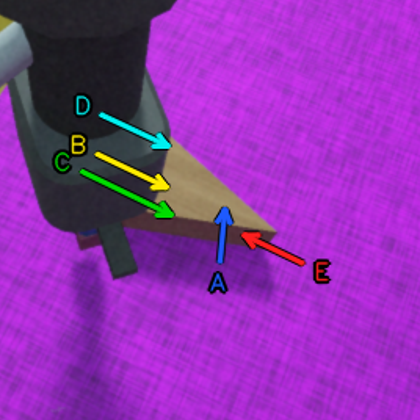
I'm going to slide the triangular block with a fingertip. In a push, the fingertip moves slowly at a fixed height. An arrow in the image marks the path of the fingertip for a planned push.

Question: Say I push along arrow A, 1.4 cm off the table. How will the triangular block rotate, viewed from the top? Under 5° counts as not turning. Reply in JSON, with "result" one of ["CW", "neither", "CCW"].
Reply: {"result": "CCW"}
